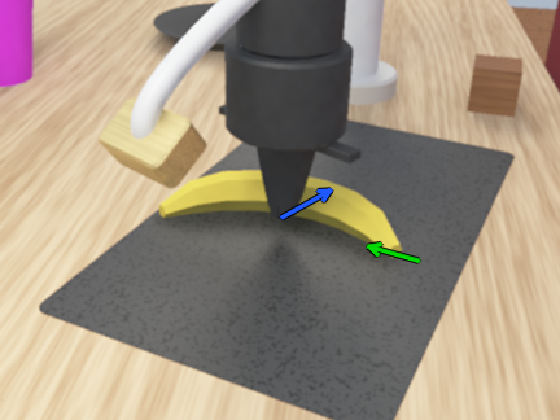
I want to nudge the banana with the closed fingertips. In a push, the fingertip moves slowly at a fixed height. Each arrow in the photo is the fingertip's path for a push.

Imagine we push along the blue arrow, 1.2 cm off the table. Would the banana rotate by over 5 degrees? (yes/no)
yes
